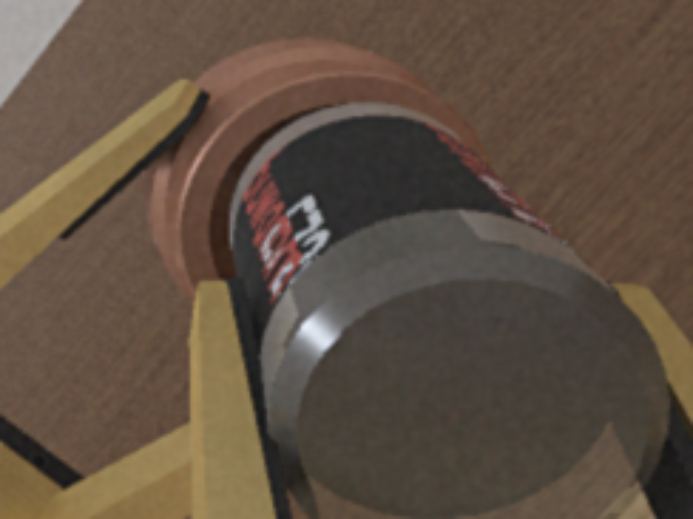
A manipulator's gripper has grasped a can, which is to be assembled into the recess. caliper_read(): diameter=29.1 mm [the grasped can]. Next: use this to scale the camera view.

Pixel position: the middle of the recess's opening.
(334,225)
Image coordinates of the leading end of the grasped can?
(353,217)
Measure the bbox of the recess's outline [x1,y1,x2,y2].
[209, 104, 464, 340]
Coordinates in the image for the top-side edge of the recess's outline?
(349,104)
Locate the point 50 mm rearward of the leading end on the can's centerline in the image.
(437,375)
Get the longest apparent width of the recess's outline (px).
260 px
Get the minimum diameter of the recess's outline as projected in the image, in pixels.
231 px
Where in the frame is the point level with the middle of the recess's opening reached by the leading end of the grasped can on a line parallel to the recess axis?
(348,212)
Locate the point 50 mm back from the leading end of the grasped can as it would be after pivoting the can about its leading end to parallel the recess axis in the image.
(507,352)
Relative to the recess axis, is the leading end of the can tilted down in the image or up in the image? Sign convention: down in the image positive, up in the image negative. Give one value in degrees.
-3
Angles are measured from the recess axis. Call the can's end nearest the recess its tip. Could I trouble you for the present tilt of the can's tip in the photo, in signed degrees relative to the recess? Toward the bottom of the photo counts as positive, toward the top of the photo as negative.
-3°
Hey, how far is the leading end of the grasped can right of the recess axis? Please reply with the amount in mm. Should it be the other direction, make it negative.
1
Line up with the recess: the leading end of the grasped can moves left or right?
left
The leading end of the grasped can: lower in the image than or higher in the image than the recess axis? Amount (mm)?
higher, 2 mm
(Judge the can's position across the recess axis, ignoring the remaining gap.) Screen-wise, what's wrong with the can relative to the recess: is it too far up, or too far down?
It's too far up on the screen.
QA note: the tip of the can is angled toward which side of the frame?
Right
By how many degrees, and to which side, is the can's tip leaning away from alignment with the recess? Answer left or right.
6 degrees, right
